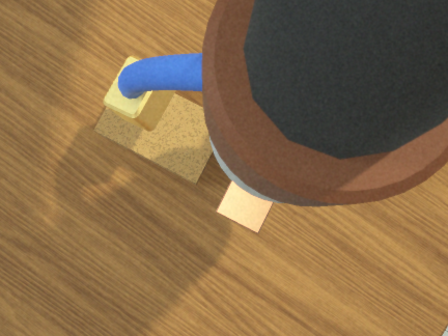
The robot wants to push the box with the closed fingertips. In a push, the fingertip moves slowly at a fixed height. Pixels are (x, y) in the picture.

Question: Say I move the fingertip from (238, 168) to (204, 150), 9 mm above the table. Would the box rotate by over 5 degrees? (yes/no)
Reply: no
